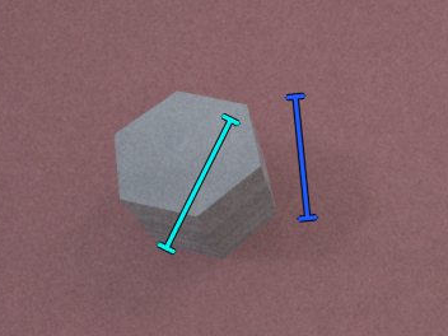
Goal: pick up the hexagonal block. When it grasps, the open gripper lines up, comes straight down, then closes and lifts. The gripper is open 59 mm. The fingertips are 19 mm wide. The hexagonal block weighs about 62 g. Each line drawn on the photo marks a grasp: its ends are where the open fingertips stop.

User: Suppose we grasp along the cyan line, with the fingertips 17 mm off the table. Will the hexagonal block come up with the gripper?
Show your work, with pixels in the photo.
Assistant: Open fingertips: [166, 248] and [230, 119]
Way in: clear.
The fingers overlap it by 17 mm from their tips.
Width at the pads: 47 mm
Once gripped, the pads press on it head-on.
Weight: about 62 g
Center of mass: [200, 176], 1 mm horizontally from the middle of where it's gripped
The pads can hold that.
Answer: Yes.
